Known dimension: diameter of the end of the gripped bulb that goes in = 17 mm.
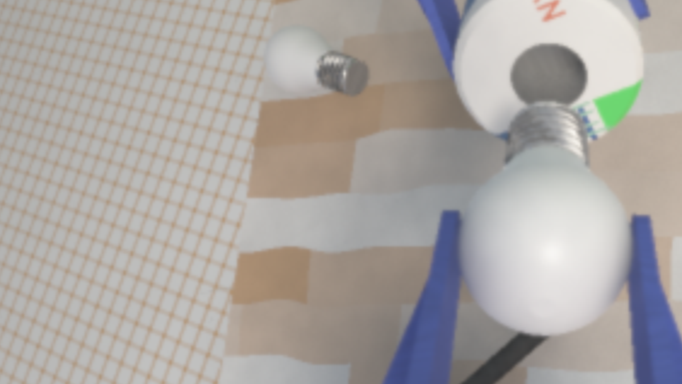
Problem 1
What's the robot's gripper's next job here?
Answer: It's lined up and straight, so slide it straight in.
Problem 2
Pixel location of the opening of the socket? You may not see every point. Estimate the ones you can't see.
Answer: [549, 77]
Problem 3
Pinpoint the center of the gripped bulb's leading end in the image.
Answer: [547, 133]
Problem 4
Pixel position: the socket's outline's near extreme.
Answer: [549, 42]
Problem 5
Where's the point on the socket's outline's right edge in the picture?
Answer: [587, 78]
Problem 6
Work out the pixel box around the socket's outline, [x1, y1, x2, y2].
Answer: [510, 42, 587, 110]
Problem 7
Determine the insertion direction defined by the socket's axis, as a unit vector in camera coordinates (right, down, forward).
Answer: [0.04, -0.62, 0.78]
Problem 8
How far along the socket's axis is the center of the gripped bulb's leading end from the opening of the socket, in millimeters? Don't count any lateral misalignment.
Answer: 23.1 mm
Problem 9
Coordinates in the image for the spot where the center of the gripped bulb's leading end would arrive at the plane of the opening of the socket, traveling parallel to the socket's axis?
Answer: [549, 77]
